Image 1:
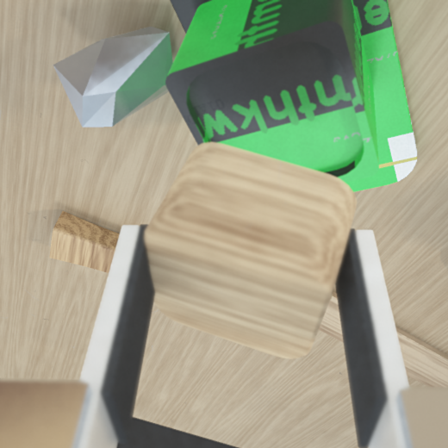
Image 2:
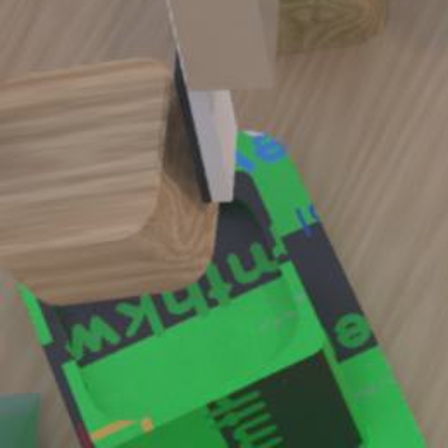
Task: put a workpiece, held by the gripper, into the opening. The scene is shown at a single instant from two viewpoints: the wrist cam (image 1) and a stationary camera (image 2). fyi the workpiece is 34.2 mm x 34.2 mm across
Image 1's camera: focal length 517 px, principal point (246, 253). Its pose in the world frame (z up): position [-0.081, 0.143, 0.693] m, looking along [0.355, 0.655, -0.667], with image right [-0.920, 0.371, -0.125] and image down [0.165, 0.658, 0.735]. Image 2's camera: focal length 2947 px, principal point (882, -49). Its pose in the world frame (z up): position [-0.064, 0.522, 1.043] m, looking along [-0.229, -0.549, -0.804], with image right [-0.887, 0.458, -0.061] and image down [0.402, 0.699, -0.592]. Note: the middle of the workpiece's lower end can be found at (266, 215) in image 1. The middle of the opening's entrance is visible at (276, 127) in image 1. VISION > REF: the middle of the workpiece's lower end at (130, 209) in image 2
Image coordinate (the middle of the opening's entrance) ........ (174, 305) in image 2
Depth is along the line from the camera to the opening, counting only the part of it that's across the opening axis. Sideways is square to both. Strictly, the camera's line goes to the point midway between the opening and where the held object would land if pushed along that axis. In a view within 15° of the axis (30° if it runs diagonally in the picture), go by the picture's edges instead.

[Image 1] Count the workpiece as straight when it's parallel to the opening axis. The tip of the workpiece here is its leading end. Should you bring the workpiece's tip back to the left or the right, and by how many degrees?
The left, 11°
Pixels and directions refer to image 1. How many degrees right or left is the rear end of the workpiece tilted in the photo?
11° left.
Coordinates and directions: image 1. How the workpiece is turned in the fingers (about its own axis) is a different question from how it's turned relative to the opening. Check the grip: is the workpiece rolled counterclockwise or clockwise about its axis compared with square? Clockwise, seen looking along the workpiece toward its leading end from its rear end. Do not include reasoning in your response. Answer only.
Clockwise
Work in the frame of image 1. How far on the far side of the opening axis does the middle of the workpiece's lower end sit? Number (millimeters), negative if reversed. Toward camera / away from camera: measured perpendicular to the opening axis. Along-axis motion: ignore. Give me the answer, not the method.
-0.3
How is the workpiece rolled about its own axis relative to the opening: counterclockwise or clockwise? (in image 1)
Clockwise
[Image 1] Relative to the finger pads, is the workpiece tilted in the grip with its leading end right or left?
Right
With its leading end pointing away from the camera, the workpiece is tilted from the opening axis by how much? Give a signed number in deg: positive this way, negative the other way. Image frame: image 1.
-6
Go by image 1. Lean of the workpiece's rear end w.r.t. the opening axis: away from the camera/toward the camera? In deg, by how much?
Away, 6°
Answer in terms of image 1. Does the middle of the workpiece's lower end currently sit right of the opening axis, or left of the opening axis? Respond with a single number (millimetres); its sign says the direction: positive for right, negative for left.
0.7
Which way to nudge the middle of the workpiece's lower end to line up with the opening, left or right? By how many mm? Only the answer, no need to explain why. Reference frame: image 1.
Left, 0.7 mm
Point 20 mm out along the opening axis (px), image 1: (269, 177)
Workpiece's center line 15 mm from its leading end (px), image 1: (244, 269)
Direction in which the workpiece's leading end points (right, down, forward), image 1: [0.32, -0.75, 0.57]
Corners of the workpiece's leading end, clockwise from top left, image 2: (56, 137), (226, 113), (208, 284), (32, 307)
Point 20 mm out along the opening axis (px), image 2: (145, 249)
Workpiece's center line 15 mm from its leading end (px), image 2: (89, 172)
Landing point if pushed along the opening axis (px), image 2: (178, 303)
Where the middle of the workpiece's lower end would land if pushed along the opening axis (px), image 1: (279, 127)
